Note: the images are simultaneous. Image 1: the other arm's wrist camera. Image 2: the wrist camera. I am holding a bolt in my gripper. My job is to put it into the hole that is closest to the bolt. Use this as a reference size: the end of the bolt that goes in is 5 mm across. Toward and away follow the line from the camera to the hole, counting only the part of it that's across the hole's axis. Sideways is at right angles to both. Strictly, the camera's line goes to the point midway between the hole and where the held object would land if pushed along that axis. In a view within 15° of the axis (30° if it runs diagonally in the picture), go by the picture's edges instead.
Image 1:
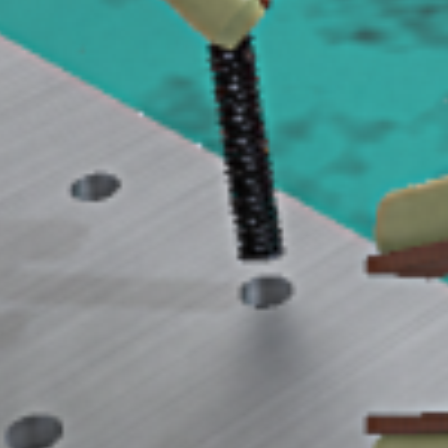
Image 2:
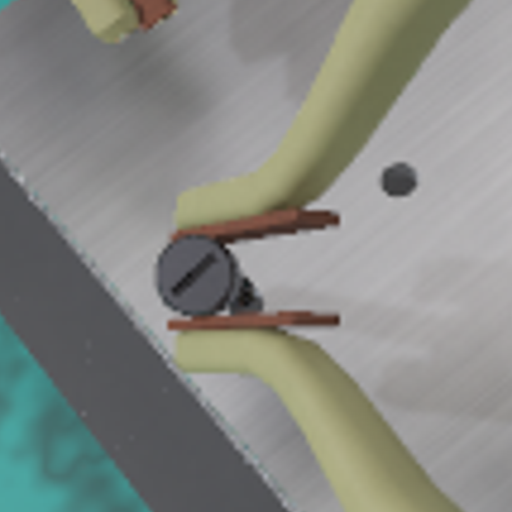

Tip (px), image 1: (261, 256)
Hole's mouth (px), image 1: (266, 291)
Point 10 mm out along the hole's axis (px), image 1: (254, 211)
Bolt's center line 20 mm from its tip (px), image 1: (232, 58)
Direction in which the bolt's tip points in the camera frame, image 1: [0.11, 0.91, 0.40]
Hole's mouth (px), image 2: (245, 303)
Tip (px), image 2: (239, 292)
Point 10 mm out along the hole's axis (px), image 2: (233, 275)
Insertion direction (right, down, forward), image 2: [0.20, 0.33, 0.92]
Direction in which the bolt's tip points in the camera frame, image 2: [0.18, -0.02, 0.98]
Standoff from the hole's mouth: 0.004 m
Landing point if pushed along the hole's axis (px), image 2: (244, 304)
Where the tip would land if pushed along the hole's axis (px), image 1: (266, 290)
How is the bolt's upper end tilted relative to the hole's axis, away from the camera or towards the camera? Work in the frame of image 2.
Towards
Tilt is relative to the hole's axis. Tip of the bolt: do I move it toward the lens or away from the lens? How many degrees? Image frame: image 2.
Toward the lens, 19°
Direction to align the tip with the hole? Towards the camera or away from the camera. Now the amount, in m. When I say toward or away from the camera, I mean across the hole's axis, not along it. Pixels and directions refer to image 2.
0.000 m
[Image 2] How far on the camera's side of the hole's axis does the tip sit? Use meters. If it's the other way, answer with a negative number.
0.000
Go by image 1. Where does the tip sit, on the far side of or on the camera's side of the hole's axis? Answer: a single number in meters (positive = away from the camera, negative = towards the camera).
0.000
